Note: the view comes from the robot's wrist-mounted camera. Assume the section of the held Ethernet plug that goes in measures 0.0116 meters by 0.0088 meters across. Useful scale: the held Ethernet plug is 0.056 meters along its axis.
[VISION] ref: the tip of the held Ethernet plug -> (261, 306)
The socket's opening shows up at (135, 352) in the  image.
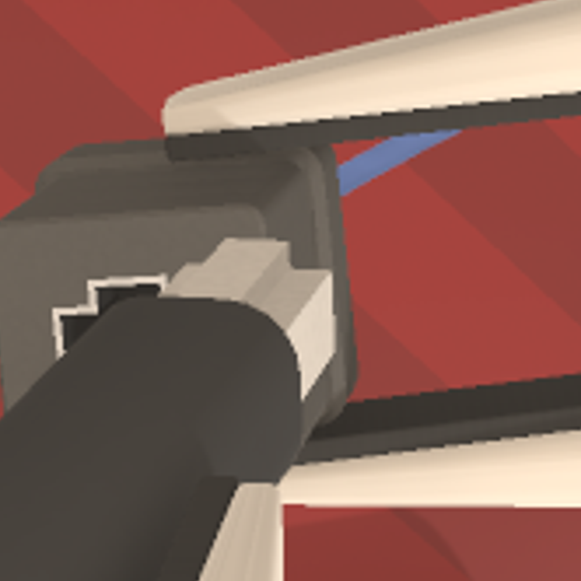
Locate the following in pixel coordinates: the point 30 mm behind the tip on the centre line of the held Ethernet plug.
(115, 490)

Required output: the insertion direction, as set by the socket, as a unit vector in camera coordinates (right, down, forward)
[0.10, -0.09, 0.99]

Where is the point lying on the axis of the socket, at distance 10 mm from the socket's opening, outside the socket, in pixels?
(97, 393)

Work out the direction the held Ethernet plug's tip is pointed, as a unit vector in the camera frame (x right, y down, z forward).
[0.18, -0.18, 0.97]

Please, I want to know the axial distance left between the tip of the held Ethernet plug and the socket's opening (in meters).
0.0095 m

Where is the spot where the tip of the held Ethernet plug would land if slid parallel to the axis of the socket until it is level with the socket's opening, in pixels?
(288, 271)

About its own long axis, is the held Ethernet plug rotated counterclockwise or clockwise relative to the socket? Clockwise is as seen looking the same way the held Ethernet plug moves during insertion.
Clockwise

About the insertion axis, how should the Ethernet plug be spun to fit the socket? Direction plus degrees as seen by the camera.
CCW 5°

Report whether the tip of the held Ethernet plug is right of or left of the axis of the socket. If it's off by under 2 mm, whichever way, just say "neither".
Right

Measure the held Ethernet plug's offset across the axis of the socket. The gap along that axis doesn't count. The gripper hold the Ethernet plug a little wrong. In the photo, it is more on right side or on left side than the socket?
Right side

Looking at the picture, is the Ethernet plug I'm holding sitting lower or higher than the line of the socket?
higher

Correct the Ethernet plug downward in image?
Yes

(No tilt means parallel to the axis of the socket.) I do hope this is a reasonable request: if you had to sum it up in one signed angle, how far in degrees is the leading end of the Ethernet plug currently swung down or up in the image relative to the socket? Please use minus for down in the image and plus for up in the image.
+5°

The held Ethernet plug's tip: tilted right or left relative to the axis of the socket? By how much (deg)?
Right, 5°

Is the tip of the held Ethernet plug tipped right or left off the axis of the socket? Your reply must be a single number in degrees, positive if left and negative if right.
-5
